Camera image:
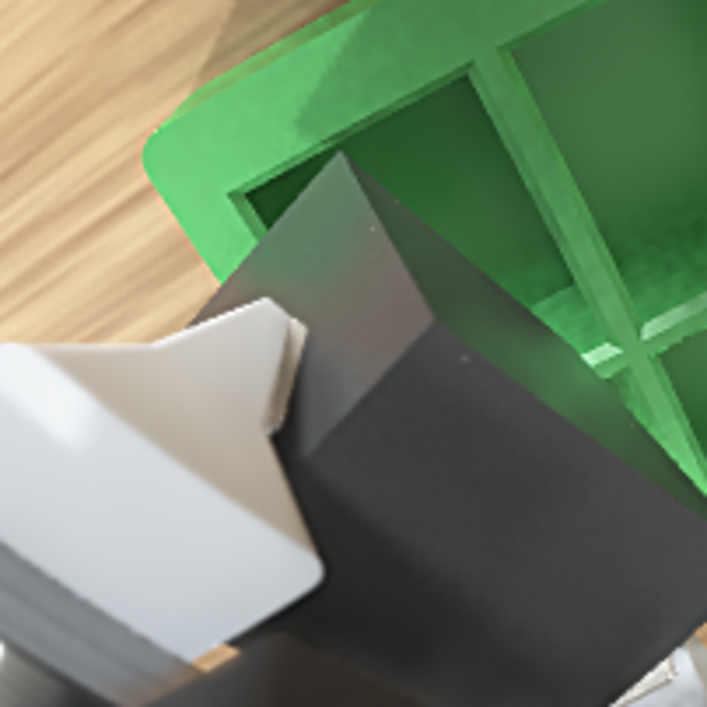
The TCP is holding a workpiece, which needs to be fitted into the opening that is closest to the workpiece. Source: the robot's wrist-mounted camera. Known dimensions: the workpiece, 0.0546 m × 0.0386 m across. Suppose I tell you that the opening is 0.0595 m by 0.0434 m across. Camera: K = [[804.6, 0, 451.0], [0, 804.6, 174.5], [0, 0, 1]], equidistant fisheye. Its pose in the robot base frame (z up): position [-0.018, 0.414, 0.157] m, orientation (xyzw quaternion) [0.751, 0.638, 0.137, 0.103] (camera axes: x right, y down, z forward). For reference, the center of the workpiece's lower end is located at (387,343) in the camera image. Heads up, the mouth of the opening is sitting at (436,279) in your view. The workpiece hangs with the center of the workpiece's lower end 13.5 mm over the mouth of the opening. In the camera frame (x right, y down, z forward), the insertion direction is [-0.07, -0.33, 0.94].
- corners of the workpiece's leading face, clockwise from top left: (339,149), (572,346), (427,496), (181,332)
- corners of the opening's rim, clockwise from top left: (241,197), (468,76), (609,348), (410,443)
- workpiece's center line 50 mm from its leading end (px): (469,536)
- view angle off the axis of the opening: 27°
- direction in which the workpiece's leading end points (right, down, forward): [-0.25, -0.25, 0.94]
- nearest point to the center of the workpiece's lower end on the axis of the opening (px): (440,316)
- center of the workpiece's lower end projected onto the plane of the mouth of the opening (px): (386,304)
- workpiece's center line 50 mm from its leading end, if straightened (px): (390,569)
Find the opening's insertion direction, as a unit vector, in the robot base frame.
[0.00, 0.00, -1.00]
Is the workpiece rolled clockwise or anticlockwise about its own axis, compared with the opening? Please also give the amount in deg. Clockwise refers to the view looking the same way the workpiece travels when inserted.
anticlockwise, 18°
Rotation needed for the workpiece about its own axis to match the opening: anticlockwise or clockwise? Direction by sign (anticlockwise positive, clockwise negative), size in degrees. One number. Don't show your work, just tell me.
-18
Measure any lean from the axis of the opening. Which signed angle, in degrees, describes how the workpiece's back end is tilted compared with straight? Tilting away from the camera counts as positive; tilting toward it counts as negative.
-4°
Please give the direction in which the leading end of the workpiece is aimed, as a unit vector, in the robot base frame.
[0.05, -0.19, -0.98]
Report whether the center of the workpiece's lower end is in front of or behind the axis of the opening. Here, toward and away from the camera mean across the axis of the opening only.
behind
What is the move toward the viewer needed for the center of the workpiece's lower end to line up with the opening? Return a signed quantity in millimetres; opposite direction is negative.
4.3
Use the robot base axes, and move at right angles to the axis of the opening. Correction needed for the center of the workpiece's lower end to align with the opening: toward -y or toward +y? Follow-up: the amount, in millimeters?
+y, 9.5 mm
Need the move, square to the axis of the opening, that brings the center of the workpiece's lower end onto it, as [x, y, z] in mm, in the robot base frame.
[-3.3, 9.5, 0.0]
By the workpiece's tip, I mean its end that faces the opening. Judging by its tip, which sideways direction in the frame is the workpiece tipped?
Left
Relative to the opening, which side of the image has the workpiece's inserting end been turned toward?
Left
